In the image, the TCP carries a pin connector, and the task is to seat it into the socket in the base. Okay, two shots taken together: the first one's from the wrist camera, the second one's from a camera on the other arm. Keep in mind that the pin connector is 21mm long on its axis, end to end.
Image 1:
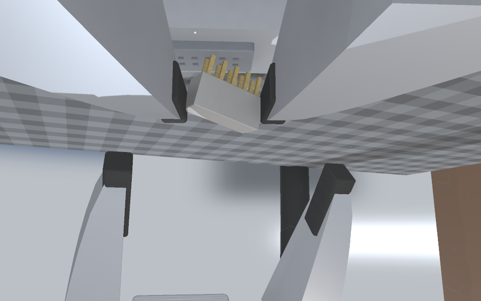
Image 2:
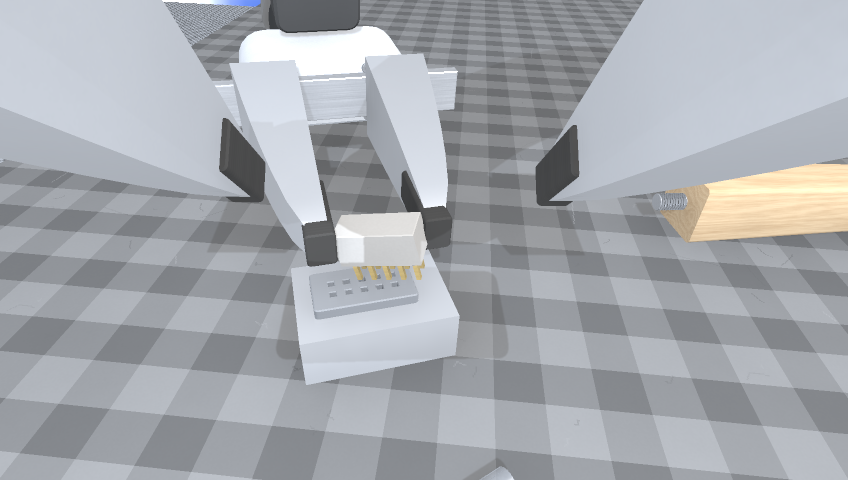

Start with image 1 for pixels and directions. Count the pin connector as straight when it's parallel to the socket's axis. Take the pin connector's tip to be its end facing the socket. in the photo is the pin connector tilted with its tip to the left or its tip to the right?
right
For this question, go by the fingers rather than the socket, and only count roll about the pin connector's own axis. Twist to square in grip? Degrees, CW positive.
-27°
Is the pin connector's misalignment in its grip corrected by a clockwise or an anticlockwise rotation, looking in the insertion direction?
Anticlockwise
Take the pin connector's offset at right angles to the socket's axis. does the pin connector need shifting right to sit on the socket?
no
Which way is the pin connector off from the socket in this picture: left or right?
right
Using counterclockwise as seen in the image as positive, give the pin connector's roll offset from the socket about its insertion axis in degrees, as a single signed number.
-27
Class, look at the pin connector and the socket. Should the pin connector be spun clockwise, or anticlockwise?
anticlockwise
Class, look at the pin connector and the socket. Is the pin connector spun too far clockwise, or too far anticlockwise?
clockwise
